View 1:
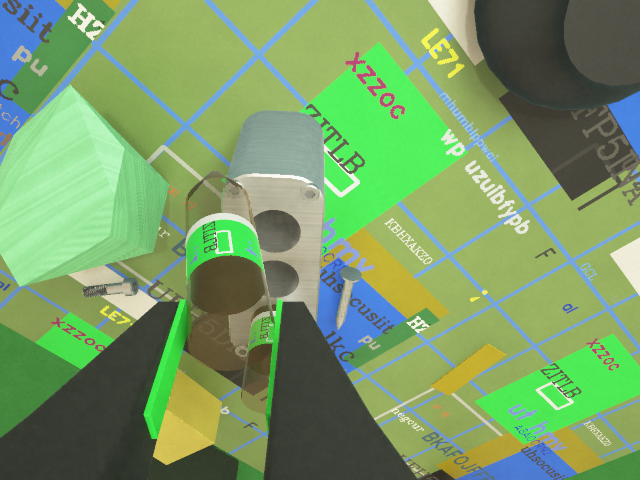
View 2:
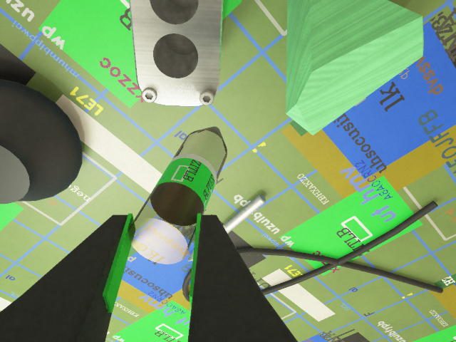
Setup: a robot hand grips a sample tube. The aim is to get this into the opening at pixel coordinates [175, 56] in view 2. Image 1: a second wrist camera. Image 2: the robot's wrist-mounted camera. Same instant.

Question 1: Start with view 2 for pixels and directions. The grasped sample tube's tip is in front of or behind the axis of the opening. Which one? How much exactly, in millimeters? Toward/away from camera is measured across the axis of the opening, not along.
Behind, 25.0 mm
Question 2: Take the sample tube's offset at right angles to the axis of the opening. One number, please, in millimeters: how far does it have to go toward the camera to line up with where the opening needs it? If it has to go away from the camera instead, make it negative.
+25.0 mm
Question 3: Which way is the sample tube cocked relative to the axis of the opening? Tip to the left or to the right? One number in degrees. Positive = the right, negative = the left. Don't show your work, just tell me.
12
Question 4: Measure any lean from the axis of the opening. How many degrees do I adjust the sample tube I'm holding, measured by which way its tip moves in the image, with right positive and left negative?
-12°
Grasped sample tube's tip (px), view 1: [214, 177]
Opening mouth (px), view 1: [274, 231]
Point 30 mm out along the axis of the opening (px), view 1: [268, 286]
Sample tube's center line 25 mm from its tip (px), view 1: [220, 222]
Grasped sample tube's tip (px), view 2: [215, 131]
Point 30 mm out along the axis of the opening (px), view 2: [165, 85]
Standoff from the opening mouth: 11.9 mm
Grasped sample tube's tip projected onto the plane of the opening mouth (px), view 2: [215, 118]
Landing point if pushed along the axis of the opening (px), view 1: [220, 159]
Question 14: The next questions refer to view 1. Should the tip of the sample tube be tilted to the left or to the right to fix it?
The tip should be tilted to the right.
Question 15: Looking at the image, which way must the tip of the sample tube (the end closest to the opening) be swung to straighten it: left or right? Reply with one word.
right
